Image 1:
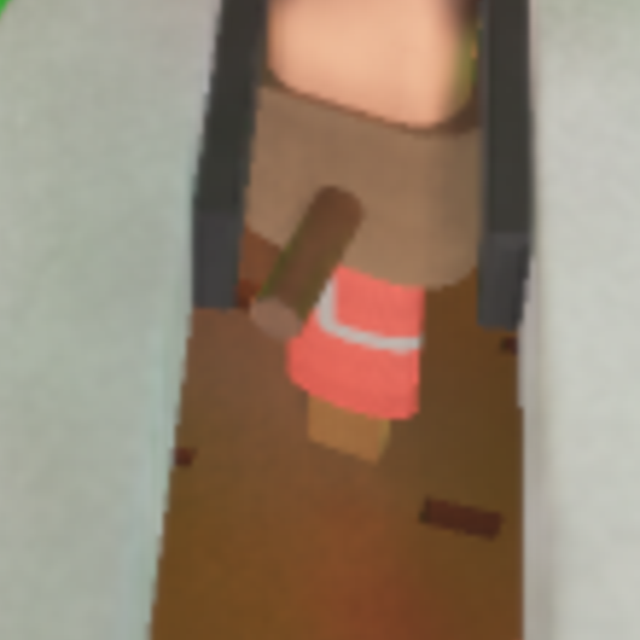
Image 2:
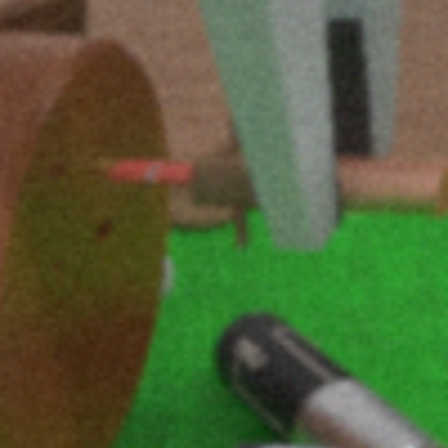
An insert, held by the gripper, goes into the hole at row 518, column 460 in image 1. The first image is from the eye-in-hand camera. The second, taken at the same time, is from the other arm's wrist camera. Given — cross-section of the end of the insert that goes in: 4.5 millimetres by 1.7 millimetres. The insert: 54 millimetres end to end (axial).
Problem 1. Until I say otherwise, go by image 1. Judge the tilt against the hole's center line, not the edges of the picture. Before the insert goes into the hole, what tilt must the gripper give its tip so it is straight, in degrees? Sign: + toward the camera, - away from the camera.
+7.4°
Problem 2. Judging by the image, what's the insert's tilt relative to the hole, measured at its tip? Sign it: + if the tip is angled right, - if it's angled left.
-5.8°
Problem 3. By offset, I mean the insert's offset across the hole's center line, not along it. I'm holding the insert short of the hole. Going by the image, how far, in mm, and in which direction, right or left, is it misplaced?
6 mm, left
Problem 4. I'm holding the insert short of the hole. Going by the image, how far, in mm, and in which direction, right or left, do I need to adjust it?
6 mm, right
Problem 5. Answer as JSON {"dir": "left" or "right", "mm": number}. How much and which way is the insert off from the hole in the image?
{"dir": "left", "mm": 6}
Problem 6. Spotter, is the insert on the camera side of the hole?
No
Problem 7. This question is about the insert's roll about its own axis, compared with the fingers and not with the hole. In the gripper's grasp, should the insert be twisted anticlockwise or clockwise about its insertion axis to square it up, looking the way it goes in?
Anticlockwise
